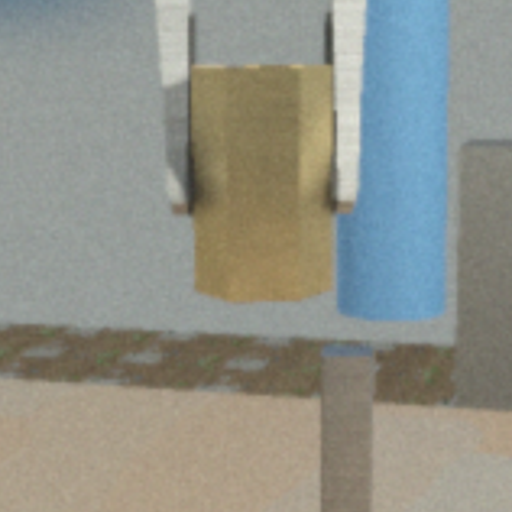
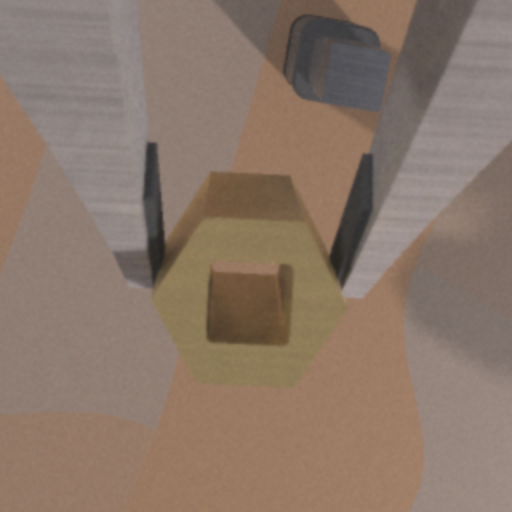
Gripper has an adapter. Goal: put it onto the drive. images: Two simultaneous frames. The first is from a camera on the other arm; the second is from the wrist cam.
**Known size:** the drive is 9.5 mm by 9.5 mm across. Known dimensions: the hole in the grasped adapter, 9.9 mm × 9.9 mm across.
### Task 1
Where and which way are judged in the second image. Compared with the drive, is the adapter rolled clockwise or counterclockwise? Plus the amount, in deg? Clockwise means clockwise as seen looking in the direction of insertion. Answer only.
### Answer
Counterclockwise, 7°
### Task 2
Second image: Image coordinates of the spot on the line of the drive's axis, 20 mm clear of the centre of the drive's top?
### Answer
(370, 87)
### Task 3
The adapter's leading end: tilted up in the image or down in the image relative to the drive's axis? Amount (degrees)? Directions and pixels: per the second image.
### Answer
0°
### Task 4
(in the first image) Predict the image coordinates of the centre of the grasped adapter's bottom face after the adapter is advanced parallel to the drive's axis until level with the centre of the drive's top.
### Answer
(263, 382)
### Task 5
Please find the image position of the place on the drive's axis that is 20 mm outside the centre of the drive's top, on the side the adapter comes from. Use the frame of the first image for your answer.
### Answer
(348, 245)
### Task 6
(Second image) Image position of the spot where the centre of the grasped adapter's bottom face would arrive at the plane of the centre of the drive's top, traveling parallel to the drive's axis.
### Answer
(245, 221)
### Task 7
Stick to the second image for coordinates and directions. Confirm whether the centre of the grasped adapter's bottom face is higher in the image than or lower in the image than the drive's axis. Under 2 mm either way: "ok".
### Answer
Lower
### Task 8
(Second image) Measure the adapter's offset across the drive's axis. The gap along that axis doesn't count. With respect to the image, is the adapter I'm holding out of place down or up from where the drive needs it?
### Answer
down
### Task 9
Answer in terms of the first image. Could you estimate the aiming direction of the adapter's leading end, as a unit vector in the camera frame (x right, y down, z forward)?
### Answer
[0.02, 0.98, 0.18]
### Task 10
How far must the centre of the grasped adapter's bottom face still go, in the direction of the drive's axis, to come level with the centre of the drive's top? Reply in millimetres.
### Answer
15.8 mm
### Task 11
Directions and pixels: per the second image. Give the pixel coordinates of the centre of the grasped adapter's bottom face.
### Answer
(246, 240)
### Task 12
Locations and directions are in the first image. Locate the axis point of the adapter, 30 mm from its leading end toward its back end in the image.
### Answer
(261, 112)
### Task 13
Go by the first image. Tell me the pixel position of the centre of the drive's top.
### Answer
(347, 350)
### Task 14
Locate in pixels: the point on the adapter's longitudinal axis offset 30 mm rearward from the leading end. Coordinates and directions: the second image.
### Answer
(249, 288)
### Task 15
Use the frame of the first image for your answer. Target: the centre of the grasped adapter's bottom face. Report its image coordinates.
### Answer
(263, 291)
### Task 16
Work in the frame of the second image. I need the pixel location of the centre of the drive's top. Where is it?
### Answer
(356, 77)
